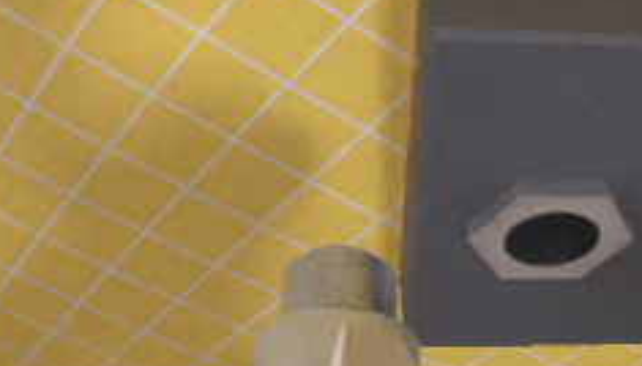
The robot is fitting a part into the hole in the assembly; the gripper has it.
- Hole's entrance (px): (551, 240)
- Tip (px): (340, 268)
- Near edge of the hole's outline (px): (554, 211)
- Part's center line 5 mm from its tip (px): (339, 297)
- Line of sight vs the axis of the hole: 56°
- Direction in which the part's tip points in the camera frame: [-0.04, -0.68, 0.73]
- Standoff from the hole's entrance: 17 mm
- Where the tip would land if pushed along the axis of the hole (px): (343, 176)
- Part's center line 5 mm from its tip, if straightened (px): (338, 298)
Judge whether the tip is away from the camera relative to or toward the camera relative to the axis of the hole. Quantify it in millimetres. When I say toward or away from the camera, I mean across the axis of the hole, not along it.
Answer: 21 mm toward
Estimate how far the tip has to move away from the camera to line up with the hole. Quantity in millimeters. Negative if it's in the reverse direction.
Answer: 21
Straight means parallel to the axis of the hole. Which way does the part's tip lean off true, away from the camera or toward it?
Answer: Away
